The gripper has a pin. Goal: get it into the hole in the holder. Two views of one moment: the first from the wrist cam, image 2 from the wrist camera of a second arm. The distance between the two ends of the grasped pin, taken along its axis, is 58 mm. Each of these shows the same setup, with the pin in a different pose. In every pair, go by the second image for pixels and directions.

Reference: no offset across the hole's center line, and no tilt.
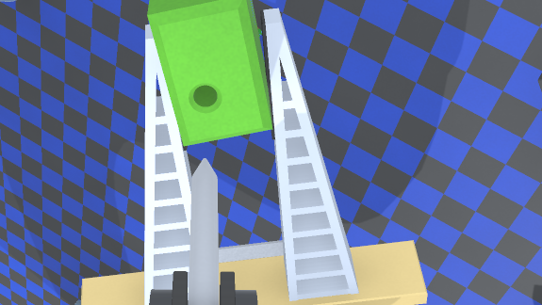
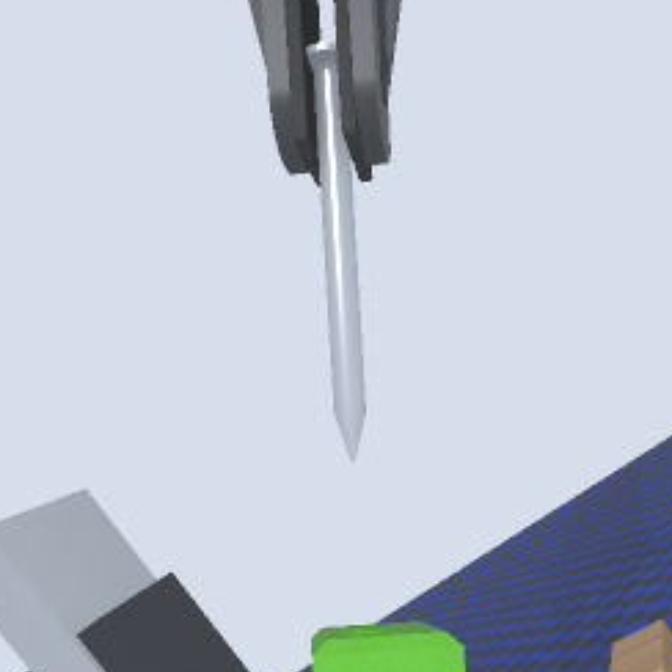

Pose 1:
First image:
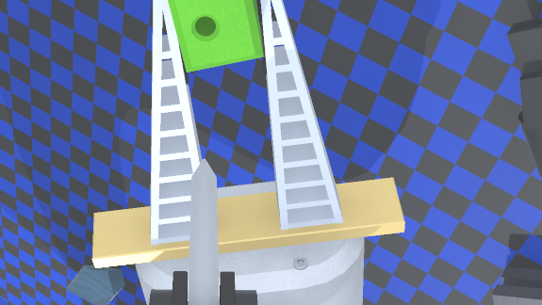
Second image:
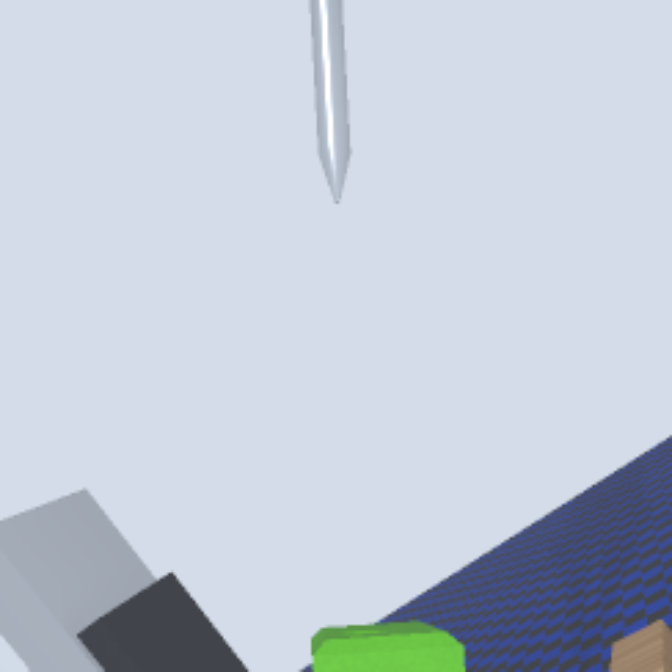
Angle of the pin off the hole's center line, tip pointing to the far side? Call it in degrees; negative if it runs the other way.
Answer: 0
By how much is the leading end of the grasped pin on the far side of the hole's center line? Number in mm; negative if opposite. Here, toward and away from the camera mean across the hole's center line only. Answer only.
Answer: -0.2
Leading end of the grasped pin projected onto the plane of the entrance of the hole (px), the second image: (362, 632)

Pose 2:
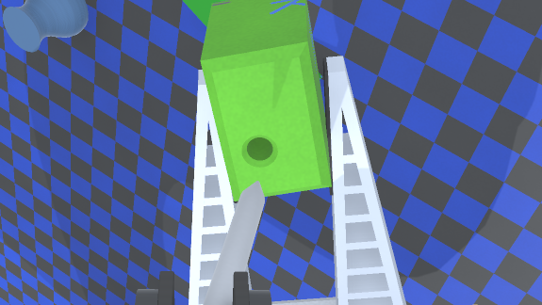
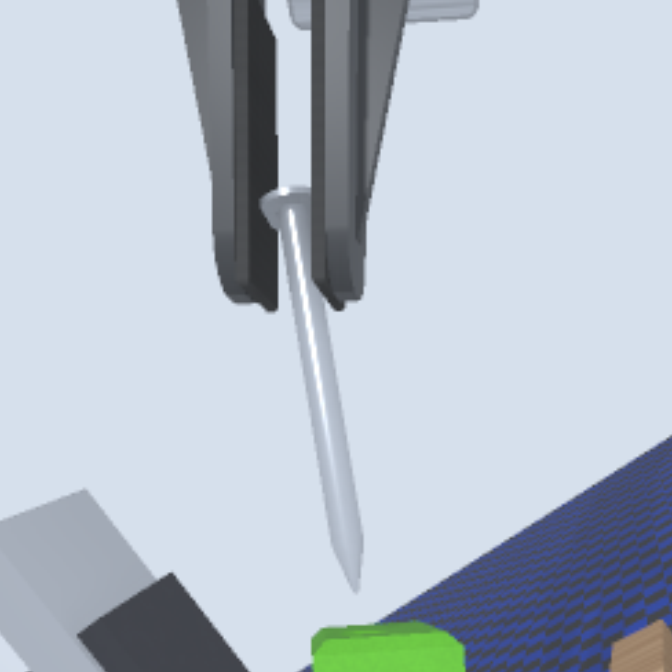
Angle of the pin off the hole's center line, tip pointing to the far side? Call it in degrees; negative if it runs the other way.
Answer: -5
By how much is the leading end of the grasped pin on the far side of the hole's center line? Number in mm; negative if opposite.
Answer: -3.5
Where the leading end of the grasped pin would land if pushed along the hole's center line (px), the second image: (358, 634)
